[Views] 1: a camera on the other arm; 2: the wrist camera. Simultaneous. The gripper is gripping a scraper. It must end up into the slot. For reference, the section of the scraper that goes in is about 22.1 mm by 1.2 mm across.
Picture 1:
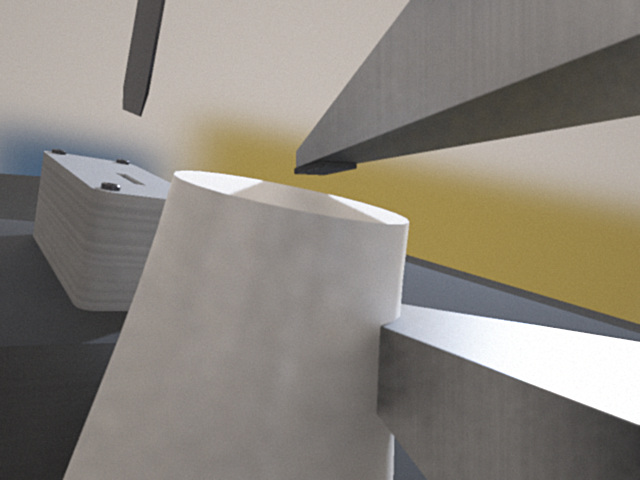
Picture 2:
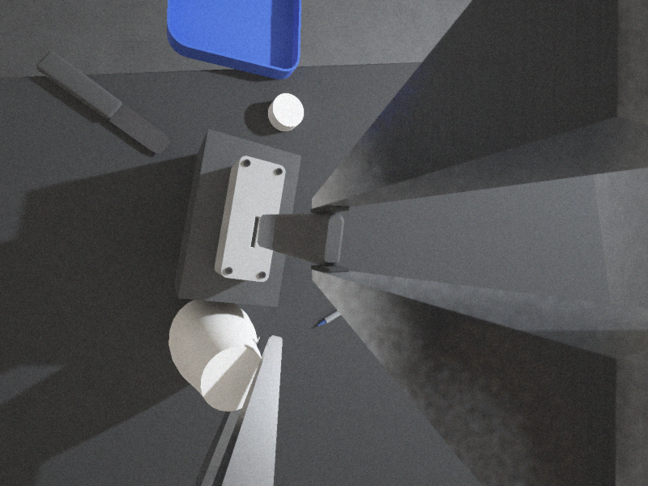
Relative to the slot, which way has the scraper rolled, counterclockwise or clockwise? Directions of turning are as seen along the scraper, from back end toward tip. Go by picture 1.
counterclockwise
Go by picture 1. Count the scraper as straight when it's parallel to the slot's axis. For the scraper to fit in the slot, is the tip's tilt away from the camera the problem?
Yes
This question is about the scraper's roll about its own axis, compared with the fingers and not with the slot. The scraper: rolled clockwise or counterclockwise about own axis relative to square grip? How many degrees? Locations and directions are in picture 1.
clockwise, 6°
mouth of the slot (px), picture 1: [130, 178]
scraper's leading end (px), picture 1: [131, 113]
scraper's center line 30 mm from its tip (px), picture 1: [146, 23]
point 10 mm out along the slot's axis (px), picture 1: [134, 150]
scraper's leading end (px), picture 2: [259, 230]
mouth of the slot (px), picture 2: [254, 232]
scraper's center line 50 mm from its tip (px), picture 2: [280, 233]
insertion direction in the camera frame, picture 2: [-0.43, -0.01, 0.90]
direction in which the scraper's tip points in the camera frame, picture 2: [-0.42, -0.07, 0.91]
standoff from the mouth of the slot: 23 mm
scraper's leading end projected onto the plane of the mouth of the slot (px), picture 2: [251, 230]
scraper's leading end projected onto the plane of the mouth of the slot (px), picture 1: [121, 177]
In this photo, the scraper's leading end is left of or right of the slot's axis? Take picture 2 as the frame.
left
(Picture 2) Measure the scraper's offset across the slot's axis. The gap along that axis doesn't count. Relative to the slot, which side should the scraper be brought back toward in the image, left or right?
Right
